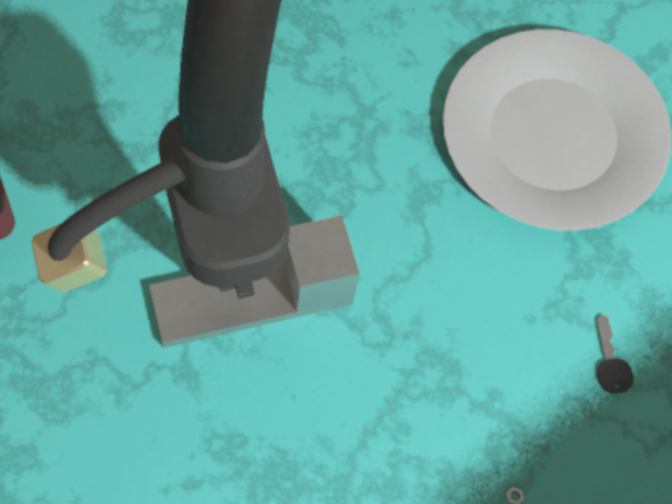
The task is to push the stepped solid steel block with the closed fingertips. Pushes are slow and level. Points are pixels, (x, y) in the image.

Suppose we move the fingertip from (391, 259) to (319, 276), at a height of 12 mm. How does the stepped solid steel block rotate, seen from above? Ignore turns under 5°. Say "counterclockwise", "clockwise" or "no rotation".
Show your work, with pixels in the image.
In the image, it goes mostly left.
The center of mass is at (289, 277). Projected to the push's height, it's at (288, 282).
The push's line passes through the center of mass.
Pushing left, through the center of mass, slides it with almost no turn.
Answer: no rotation
